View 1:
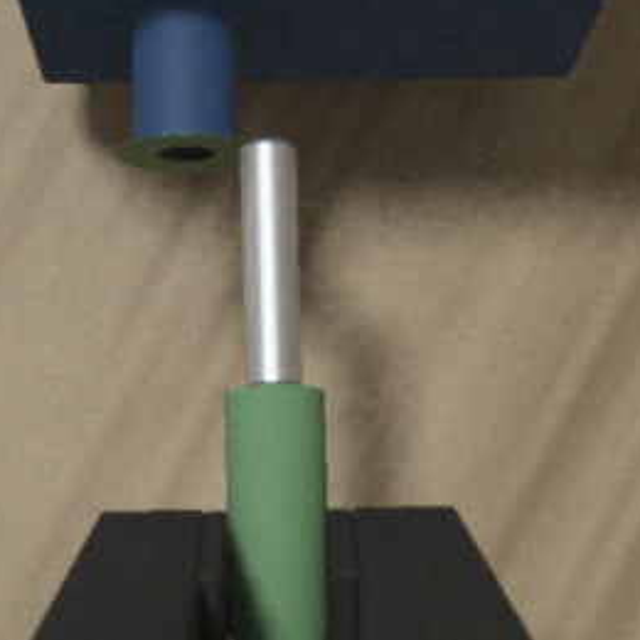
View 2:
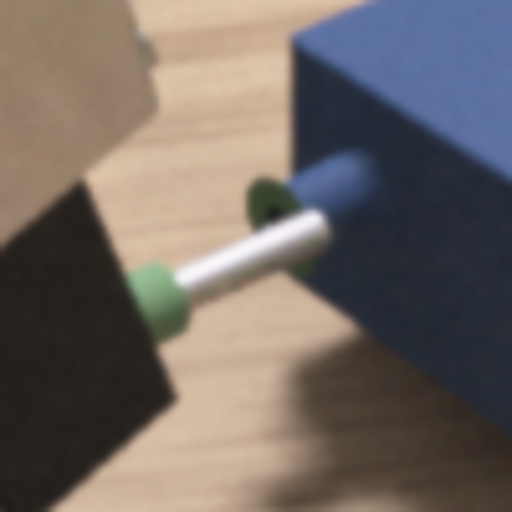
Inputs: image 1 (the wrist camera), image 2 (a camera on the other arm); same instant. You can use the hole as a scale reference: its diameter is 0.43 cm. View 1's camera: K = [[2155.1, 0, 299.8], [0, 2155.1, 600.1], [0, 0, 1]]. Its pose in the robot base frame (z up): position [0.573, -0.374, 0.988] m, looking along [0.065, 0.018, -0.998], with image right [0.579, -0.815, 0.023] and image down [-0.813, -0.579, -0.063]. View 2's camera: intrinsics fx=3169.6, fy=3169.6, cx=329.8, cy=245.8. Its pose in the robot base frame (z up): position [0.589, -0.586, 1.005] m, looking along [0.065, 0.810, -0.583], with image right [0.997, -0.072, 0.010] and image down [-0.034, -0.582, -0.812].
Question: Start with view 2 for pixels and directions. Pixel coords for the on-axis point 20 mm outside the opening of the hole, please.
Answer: (109,309)
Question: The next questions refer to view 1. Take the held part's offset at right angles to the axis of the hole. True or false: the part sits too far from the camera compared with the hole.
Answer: False
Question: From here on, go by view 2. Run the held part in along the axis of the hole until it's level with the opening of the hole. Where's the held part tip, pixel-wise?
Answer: (322,228)
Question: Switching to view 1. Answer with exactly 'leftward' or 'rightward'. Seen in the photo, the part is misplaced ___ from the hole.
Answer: rightward
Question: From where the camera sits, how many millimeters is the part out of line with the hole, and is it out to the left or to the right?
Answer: 5.8 mm, to the right
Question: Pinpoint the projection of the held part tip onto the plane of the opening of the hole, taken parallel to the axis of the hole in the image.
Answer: (268,140)
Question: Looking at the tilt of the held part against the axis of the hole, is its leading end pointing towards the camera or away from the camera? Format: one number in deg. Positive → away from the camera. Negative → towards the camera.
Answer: 2
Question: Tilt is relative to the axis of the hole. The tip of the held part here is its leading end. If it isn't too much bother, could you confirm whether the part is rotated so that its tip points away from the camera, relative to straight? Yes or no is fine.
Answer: Yes
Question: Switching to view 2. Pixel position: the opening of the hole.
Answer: (280,226)
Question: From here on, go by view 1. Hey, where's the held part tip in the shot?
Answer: (268,143)
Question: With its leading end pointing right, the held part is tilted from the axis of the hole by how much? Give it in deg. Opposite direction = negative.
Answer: 0
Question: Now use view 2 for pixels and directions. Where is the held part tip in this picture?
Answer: (320,229)
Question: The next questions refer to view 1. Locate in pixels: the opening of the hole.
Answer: (186,153)
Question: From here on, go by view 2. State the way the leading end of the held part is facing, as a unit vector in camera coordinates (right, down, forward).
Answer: [0.75, -0.34, 0.56]
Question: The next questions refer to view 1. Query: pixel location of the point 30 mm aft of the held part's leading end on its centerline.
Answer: (278,564)
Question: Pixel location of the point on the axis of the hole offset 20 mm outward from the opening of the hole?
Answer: (190,428)
